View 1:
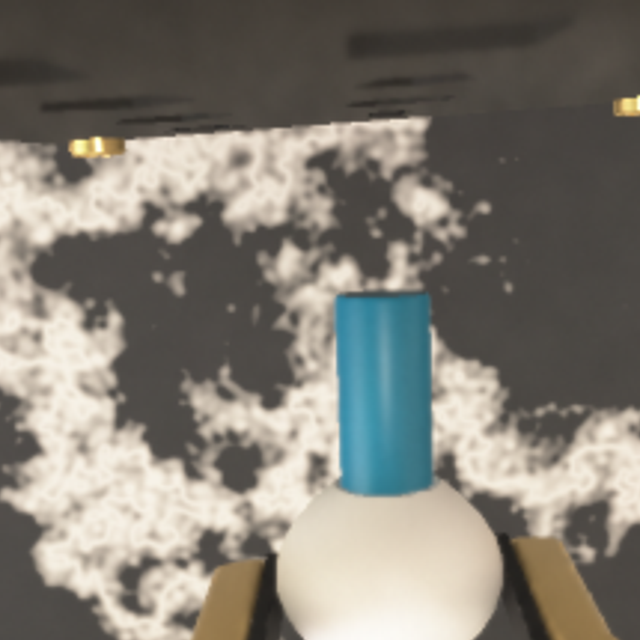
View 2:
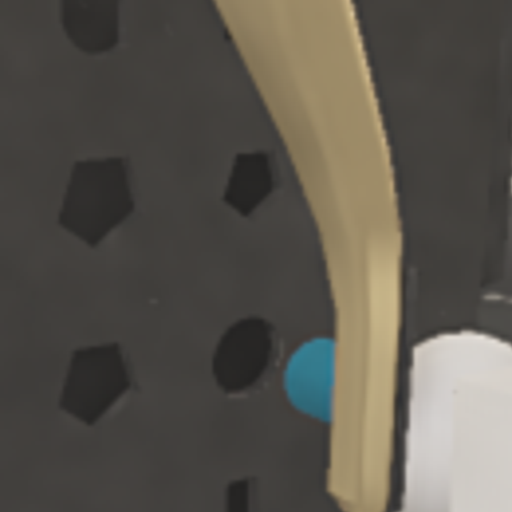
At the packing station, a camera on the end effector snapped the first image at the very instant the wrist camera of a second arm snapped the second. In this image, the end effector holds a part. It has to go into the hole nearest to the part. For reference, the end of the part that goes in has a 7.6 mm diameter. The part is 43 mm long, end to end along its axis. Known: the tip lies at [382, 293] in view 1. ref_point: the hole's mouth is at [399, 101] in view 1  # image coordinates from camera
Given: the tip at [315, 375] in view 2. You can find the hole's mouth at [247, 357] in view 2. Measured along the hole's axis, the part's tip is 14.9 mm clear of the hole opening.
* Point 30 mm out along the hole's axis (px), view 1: [425, 460]
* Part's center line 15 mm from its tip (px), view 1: [387, 476]
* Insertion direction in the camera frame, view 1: [-0.08, -0.98, -0.18]
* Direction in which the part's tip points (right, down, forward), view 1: [-0.03, -0.99, -0.13]
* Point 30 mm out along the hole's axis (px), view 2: [431, 443]
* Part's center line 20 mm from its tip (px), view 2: [439, 426]
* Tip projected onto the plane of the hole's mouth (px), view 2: [228, 335]
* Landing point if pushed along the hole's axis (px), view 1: [367, 101]
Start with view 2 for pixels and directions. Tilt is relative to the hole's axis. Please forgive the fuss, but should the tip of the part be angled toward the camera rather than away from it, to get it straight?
Yes
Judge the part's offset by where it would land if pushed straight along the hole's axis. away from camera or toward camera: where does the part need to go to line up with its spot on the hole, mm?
away from camera, 3.7 mm
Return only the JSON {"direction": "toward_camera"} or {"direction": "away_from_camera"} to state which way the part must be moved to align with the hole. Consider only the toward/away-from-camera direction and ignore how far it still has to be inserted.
{"direction": "away_from_camera"}
